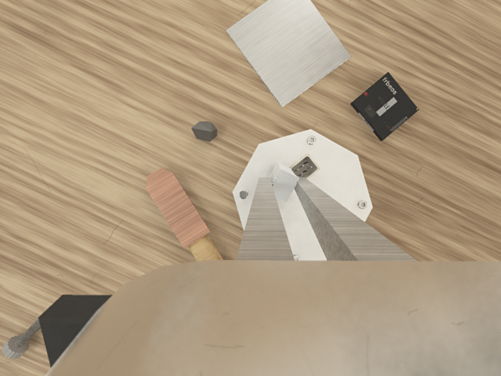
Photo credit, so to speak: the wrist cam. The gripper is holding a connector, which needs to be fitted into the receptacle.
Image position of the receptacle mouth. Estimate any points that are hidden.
(304, 168)
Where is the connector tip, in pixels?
(279, 174)
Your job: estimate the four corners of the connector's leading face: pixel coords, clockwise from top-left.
(276, 161), (291, 168), (281, 187), (267, 180)
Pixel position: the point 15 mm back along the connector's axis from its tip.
(281, 180)
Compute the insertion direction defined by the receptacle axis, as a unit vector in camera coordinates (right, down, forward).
[-0.04, 0.01, 1.00]
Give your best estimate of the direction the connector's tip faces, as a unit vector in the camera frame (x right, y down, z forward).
[0.01, -0.26, 0.96]
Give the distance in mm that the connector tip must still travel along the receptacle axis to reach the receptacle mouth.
Unclear when looking along the axis: about 0 to 12 mm. A look from the side would settle it.
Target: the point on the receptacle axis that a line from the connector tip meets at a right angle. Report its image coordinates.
(305, 168)
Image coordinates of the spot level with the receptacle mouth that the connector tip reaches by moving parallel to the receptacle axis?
(278, 175)
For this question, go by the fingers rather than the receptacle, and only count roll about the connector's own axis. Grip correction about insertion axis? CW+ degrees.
-25°
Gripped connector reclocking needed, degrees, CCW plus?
+25°
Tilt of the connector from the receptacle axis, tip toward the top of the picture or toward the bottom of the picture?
up
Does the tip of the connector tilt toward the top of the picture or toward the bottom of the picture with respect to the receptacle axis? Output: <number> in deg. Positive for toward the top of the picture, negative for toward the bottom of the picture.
16
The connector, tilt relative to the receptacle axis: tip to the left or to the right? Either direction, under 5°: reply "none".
none
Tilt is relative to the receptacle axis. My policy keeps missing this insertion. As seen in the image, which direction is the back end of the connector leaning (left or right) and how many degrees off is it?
Left, 3 degrees
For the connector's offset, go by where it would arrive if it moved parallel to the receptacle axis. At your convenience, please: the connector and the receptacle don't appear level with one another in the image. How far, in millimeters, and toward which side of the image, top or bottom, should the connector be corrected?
Toward the top, 4.3 mm
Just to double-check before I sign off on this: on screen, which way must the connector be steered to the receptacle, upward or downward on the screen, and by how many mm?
Upward, 4.3 mm
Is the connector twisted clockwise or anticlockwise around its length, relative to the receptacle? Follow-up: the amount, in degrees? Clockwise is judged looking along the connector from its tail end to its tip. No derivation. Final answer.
anticlockwise, 26°
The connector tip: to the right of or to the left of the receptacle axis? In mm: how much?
left, 17.4 mm
